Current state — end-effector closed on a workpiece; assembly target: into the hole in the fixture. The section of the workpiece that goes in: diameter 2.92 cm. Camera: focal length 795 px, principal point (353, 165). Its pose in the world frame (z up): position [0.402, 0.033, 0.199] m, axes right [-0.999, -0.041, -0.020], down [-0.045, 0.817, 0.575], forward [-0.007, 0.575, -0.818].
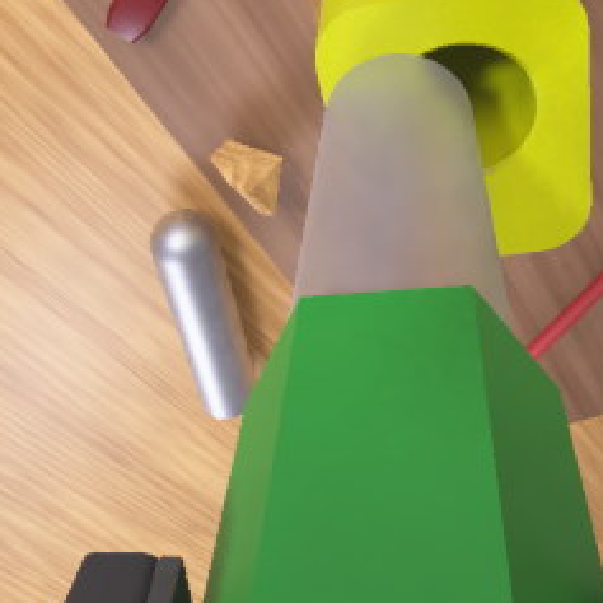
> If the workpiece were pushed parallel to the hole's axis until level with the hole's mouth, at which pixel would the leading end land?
(398, 118)

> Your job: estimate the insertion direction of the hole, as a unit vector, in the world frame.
[0.00, 0.00, -1.00]

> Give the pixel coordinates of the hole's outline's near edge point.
(455, 47)

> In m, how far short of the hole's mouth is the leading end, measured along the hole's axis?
0.0015 m

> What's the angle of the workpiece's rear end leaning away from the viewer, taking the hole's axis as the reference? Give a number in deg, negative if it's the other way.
-5

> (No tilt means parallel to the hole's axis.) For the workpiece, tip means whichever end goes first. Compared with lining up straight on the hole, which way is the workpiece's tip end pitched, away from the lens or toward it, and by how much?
Away from the lens, 5°

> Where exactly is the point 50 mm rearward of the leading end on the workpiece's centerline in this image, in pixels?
(398, 282)

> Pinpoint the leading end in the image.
(398, 122)

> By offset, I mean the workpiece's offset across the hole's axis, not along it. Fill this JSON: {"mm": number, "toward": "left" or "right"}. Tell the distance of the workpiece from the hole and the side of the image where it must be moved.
{"mm": 12.4, "toward": "right"}

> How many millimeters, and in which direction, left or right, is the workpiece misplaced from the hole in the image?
12.4 mm, left

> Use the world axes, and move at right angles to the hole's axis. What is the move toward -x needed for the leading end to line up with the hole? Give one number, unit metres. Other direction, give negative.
+0.0124

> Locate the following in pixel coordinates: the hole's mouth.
(461, 115)

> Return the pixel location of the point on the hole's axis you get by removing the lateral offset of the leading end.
(462, 119)

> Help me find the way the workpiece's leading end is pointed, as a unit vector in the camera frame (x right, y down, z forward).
[0.05, -0.50, 0.86]

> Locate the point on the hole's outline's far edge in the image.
(466, 176)

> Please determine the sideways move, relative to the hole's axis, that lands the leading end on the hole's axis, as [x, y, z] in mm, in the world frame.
[-12.4, -1.4, 0.0]

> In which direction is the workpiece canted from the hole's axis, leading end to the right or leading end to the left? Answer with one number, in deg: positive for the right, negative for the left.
+1
